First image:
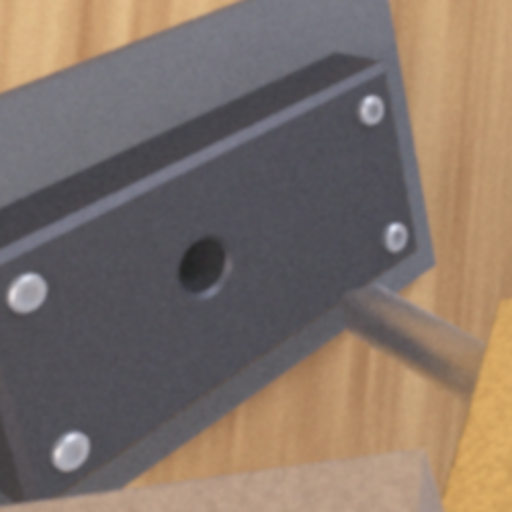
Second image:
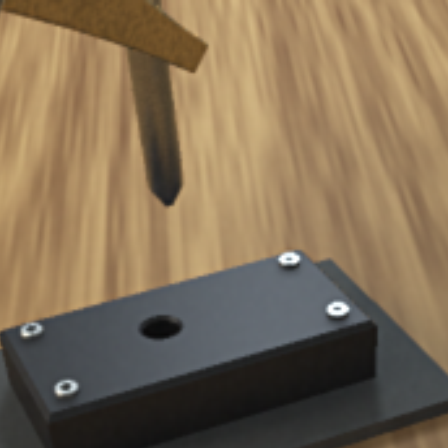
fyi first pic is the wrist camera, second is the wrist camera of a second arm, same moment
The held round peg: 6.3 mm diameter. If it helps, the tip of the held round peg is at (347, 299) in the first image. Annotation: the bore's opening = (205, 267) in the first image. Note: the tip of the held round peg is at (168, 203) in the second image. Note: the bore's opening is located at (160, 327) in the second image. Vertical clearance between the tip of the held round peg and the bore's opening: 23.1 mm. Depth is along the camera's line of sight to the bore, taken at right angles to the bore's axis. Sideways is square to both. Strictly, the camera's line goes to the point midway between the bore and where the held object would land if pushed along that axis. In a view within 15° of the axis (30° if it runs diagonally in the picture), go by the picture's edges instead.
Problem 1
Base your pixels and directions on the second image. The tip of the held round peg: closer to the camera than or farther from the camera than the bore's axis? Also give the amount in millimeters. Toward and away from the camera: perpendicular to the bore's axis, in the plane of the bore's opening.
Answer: 1.0 mm farther
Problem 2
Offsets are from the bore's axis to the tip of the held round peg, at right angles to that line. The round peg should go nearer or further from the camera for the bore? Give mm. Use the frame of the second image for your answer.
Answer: Nearer, 1.0 mm.
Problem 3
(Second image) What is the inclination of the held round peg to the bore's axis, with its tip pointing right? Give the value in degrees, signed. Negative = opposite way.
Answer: 2
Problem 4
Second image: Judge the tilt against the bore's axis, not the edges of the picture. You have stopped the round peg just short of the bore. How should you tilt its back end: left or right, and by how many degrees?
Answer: Right, 2°
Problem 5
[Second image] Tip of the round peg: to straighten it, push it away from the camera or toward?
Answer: Toward
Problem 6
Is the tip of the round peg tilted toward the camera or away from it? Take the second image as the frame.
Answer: away
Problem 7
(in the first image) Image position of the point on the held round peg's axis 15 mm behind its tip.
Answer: (433, 348)
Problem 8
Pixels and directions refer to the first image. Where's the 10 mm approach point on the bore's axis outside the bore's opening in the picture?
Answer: (252, 286)
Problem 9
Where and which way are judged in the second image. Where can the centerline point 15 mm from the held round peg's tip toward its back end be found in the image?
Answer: (156, 119)
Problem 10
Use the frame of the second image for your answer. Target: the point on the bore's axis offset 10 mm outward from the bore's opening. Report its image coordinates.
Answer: (154, 278)
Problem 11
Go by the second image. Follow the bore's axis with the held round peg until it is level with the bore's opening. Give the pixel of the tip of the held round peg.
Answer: (181, 322)
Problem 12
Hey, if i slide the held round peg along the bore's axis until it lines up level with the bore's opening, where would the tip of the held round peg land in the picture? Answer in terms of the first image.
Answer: (231, 253)
